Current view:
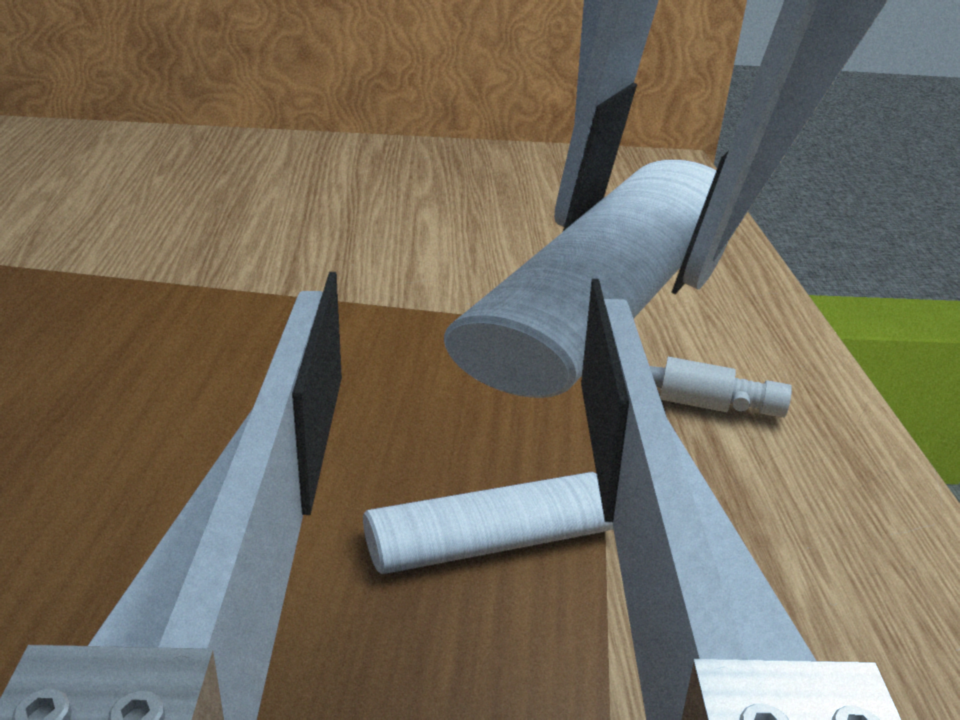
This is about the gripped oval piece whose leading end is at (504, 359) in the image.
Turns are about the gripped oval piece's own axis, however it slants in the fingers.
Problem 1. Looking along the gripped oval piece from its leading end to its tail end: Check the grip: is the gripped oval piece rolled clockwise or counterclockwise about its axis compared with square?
counterclockwise
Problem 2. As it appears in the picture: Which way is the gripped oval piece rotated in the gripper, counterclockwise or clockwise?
counterclockwise
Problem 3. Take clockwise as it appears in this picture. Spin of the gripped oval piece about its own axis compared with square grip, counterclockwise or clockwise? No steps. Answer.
counterclockwise
